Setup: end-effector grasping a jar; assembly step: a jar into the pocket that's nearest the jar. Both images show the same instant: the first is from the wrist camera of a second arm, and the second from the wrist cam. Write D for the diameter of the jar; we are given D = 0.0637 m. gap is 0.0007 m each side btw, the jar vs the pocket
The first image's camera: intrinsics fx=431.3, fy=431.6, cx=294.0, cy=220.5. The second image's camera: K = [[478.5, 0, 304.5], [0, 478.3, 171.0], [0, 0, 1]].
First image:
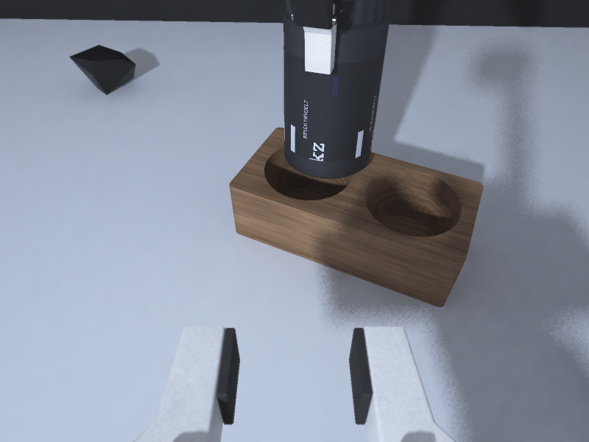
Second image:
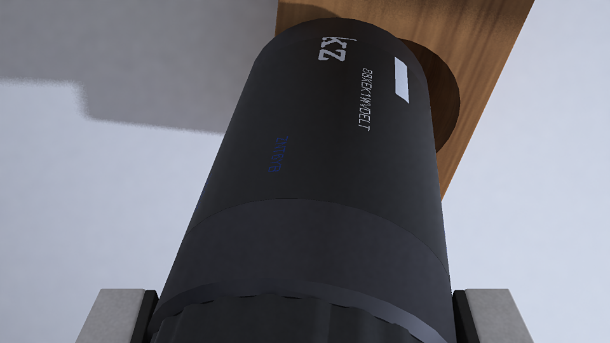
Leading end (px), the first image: (326, 156)
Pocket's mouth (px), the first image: (308, 169)
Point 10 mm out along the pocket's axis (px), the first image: (308, 158)
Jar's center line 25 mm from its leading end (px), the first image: (328, 125)
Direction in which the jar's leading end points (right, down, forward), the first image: [-0.01, 0.77, 0.64]
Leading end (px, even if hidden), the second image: (336, 100)
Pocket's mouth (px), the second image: (372, 117)
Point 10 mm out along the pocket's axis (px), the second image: (375, 133)
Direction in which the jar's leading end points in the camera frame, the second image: [0.13, -0.67, 0.73]
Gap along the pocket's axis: 4.1 mm
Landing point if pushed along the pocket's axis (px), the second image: (335, 94)
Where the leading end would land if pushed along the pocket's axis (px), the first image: (326, 160)

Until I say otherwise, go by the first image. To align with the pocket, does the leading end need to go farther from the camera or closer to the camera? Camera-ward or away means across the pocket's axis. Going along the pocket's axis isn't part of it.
Closer

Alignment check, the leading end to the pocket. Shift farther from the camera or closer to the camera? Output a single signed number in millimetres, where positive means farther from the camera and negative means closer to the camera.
-11.5

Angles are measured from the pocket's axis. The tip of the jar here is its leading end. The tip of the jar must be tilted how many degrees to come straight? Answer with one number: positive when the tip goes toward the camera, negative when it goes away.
-7.5°

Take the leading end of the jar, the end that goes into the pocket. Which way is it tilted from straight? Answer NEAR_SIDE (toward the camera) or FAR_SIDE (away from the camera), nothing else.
NEAR_SIDE

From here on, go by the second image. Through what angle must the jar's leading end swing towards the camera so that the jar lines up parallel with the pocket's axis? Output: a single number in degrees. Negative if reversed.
-0.3

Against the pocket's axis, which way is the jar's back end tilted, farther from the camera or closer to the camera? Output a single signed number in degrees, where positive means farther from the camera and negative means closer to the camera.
0.3

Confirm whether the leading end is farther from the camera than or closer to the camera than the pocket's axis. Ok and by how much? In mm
12.7 mm closer

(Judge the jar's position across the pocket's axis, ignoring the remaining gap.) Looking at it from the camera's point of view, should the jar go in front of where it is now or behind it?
behind
